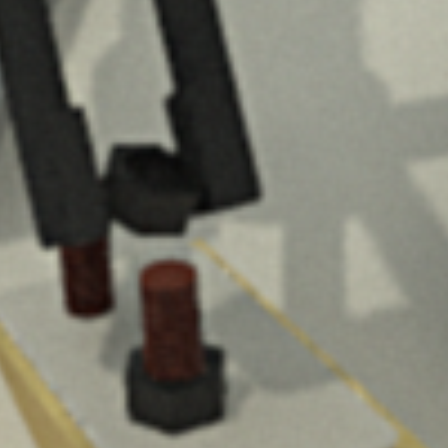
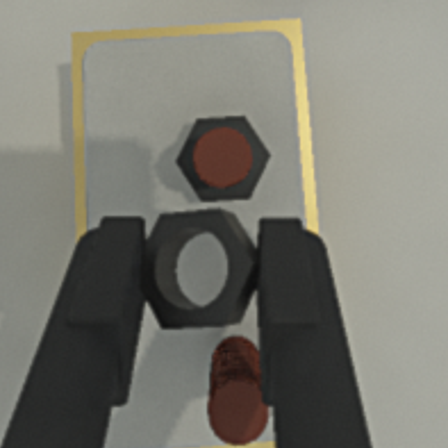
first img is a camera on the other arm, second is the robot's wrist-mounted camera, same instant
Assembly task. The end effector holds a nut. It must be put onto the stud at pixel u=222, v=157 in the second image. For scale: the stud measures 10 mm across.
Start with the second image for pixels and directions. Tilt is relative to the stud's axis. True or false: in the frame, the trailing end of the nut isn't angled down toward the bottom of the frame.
True
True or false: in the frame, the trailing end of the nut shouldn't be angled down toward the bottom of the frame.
False
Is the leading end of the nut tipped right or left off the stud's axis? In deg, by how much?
Right, 17°
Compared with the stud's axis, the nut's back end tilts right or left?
Left
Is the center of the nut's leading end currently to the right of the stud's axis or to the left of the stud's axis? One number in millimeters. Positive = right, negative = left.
-1.9
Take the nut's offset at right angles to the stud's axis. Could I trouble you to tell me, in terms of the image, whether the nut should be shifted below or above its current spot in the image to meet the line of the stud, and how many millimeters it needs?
Above, 17.2 mm
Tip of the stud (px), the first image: (167,271)
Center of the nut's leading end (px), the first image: (141,211)
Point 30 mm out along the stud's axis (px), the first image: (154,100)
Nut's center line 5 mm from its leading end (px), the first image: (149,186)
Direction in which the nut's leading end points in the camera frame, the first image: [-0.25, 0.85, 0.46]
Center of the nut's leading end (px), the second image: (209,269)
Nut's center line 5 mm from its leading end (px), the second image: (199,268)
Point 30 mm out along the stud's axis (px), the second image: (220,153)
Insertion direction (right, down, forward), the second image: [-0.02, 0.16, 0.99]
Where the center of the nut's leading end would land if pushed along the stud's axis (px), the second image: (210,266)
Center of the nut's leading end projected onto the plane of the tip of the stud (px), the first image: (142,226)
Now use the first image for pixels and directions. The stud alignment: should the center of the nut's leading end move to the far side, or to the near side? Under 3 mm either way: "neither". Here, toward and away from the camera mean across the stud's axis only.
Near side
